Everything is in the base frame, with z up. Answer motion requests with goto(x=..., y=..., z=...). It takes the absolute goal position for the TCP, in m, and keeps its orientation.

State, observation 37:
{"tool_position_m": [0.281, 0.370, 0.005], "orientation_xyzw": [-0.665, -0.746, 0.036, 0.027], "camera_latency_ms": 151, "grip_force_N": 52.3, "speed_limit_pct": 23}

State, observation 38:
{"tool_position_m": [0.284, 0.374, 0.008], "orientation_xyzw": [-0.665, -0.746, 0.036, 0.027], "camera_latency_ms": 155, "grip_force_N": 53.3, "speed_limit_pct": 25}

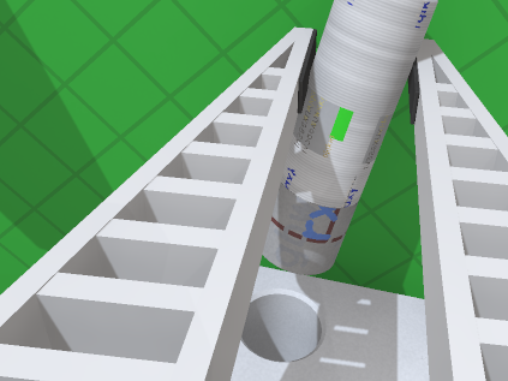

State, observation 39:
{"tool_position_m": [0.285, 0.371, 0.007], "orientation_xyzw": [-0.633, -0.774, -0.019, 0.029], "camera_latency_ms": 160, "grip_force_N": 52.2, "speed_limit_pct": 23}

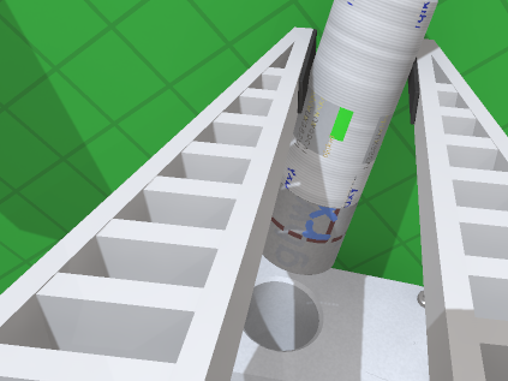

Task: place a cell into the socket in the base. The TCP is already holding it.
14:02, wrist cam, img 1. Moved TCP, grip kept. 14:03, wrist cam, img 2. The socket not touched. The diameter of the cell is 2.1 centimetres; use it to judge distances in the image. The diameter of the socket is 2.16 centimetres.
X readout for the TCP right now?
0.285 m
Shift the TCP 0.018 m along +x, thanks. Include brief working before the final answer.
Now at [0.285, 0.371, 0.007]
Move by [0.018, 0.000, 0.000]
x: 0.285 + 0.018 = 0.303
y: 0.371 + 0.000 = 0.371
z: 0.007 + 0.000 = 0.007
Answer: goto(x=0.303, y=0.371, z=0.007)
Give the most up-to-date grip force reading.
52.2 N
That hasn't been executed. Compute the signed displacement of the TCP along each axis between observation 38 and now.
[0.001, -0.003, -0.001]
